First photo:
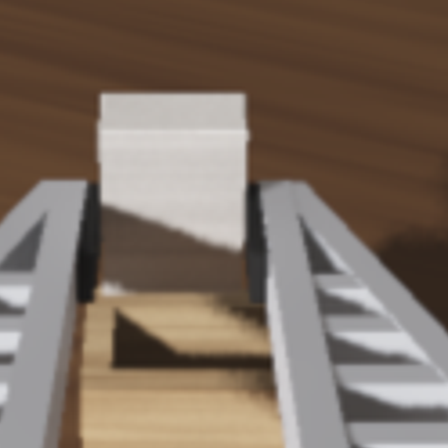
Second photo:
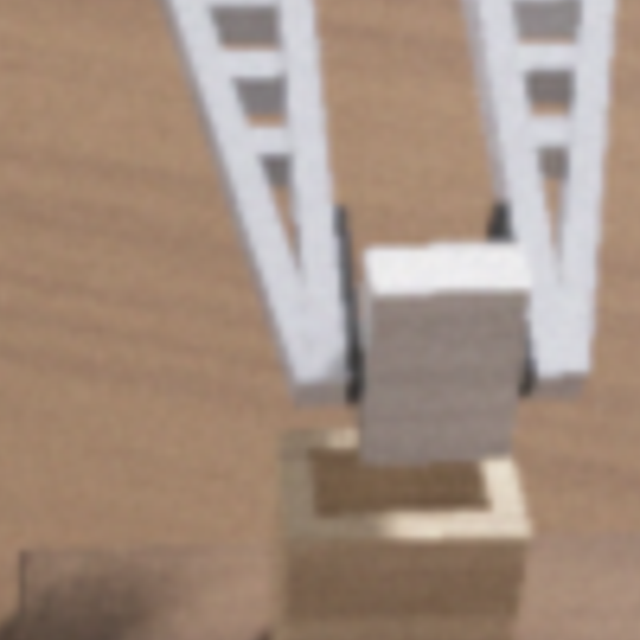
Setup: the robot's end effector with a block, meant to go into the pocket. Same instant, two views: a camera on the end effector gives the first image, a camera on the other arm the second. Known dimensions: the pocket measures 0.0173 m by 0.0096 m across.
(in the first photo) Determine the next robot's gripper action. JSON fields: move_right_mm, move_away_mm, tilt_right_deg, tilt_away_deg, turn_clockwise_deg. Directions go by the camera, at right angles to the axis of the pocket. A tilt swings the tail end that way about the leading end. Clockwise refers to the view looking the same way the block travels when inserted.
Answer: {"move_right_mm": 2.4, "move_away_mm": -1.9, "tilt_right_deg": 0, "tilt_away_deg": 0, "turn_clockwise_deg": 0}
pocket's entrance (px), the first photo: x=194, y=337
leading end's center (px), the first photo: x=172, y=275
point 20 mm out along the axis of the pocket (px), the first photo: x=197, y=187
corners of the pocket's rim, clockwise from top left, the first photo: x=114, y=306, x=275, y=307, x=278, y=370, x=110, y=369
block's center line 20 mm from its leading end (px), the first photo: x=173, y=118
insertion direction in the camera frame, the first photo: [-0.02, 0.83, 0.56]
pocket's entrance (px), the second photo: x=399, y=480
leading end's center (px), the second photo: x=431, y=440
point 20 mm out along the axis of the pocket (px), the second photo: x=412, y=322
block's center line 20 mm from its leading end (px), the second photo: x=447, y=274
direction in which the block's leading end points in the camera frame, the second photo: [0.01, 0.80, 0.60]
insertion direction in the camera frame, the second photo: [0.01, 0.80, 0.60]
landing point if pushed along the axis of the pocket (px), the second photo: x=426, y=493
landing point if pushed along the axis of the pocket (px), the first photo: x=172, y=325
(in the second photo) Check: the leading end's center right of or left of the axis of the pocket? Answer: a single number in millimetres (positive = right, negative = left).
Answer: 3
